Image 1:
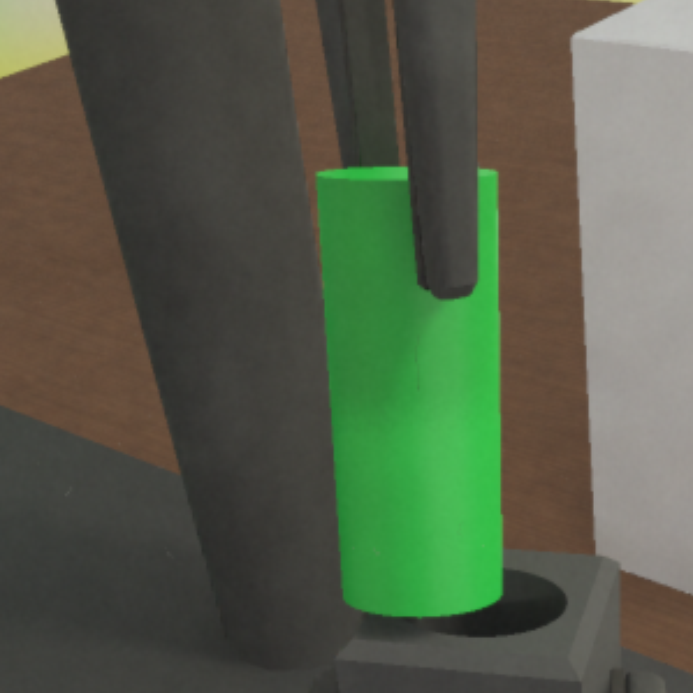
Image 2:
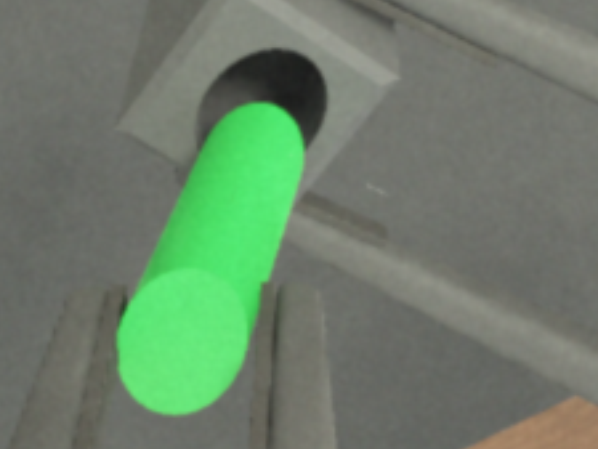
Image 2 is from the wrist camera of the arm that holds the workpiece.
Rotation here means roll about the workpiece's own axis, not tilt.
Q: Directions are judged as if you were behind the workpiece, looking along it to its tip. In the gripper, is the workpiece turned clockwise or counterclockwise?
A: Clockwise
